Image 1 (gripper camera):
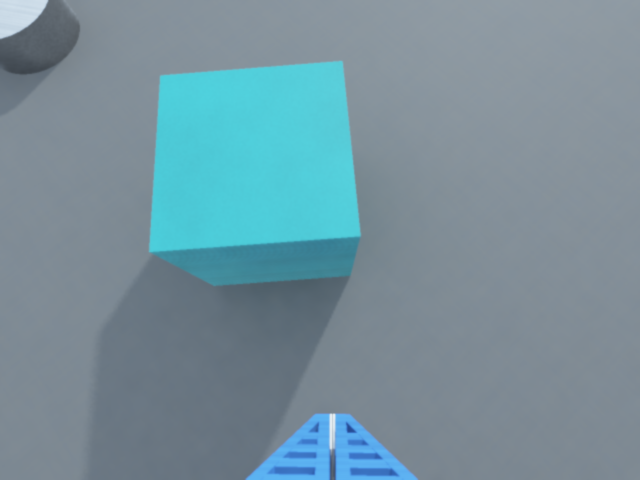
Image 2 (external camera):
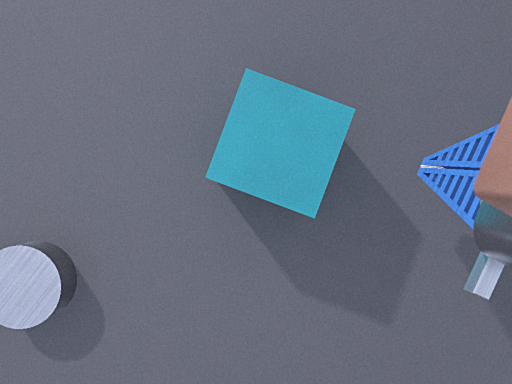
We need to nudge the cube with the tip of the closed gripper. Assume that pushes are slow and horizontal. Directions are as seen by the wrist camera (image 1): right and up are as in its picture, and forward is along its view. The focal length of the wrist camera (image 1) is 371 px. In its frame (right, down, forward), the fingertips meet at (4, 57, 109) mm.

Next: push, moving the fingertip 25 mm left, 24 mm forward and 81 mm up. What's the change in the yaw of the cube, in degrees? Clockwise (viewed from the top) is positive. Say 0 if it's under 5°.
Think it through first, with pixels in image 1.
The push goes from (332, 434) to (259, 173).
In image 1, it goes mostly up.
The center of mass is at (268, 189). Projected to the push's height, it's at (265, 180).
The push's line passes through the center of mass.
Pushing up, through the center of mass, slides it with almost no turn.
Answer: 0

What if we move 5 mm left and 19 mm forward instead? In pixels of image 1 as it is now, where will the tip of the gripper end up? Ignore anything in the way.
(317, 405)

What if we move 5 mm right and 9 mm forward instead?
(348, 418)

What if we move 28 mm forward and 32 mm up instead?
(330, 308)

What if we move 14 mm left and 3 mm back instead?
(282, 440)
